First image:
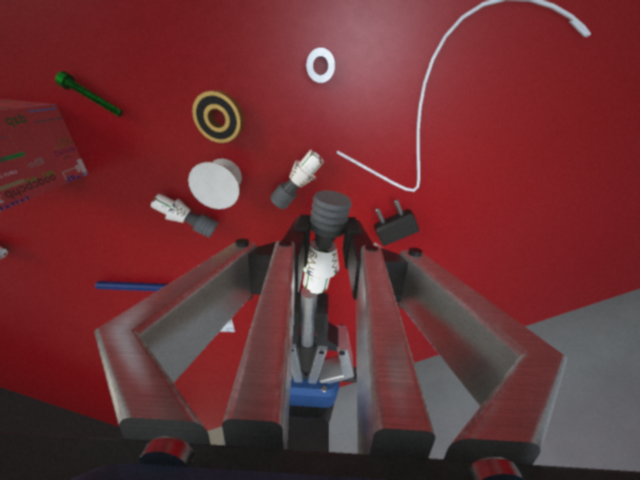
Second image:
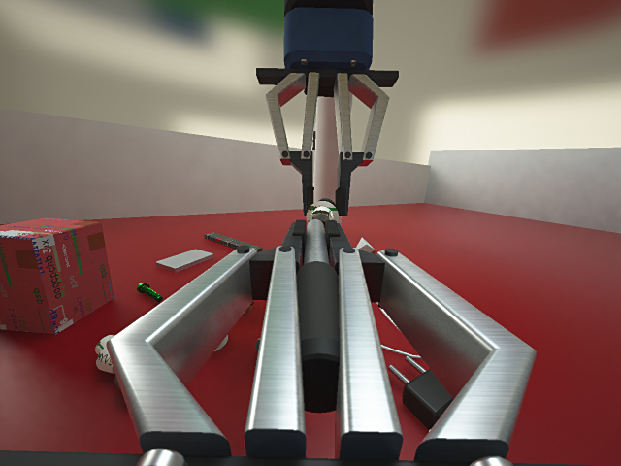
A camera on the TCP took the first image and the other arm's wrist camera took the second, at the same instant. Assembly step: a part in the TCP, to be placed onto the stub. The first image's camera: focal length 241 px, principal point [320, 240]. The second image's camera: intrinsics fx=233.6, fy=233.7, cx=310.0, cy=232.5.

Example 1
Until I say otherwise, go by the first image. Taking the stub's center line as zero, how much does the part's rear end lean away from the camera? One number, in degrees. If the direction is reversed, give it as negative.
5
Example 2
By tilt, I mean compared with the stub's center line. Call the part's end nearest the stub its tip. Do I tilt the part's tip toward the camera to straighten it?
No.
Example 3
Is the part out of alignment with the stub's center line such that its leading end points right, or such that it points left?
left
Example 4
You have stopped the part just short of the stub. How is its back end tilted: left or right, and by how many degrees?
Right, 6°
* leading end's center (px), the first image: [315, 284]
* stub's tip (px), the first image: [309, 291]
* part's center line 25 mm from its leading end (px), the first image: [322, 251]
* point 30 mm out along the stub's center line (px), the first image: [311, 256]
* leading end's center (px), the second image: [320, 221]
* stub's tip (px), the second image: [315, 227]
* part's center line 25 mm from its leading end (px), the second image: [323, 214]
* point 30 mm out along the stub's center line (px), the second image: [315, 214]
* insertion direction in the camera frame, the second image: [-0.01, 0.33, -0.94]
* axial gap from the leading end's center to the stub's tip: 0.0088 m
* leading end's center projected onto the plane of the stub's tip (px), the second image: [321, 225]
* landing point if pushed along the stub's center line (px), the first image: [314, 293]
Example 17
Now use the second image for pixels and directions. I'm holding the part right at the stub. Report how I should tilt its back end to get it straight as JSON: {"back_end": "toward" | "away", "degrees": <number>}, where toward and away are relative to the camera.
{"back_end": "toward", "degrees": 6}
